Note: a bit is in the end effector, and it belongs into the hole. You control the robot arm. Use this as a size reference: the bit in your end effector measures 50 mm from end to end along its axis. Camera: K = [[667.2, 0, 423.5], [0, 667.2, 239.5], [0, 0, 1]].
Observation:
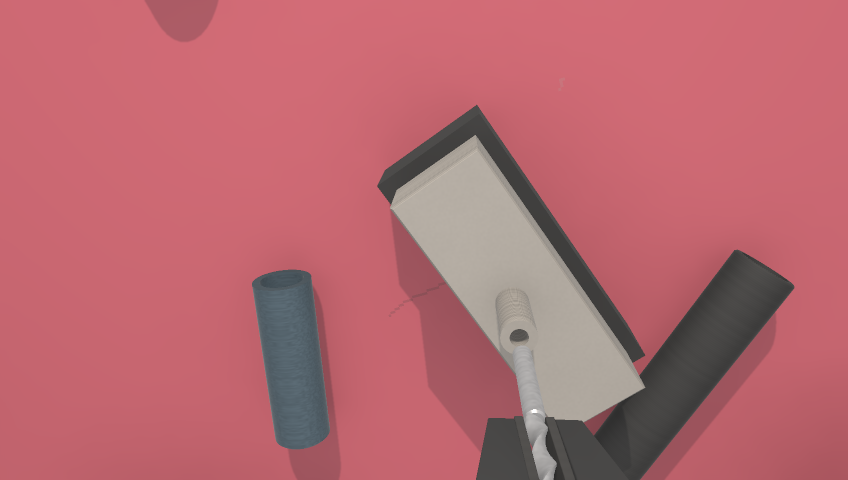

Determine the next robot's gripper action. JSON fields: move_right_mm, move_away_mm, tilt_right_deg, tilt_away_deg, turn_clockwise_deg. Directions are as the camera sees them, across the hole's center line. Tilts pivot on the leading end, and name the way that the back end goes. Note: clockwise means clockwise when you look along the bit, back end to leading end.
{"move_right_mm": 0.1, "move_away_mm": 0.0, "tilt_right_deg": 0, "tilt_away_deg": 0, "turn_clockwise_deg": 0}
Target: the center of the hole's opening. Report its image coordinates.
[519, 337]
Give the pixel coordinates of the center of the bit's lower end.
[521, 353]
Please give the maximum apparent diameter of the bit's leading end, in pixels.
19
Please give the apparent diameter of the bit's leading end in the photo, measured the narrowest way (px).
17
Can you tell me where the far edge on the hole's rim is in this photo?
[520, 346]
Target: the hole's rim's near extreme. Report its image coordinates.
[517, 329]
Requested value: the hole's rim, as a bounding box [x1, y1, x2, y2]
[509, 329, 528, 346]
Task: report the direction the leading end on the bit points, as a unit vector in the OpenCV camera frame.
[0.05, -0.30, 0.95]
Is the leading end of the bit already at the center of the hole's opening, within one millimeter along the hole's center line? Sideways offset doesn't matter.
No
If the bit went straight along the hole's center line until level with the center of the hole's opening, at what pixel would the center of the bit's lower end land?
[518, 338]
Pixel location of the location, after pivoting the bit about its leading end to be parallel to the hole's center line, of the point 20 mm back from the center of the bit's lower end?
[533, 411]
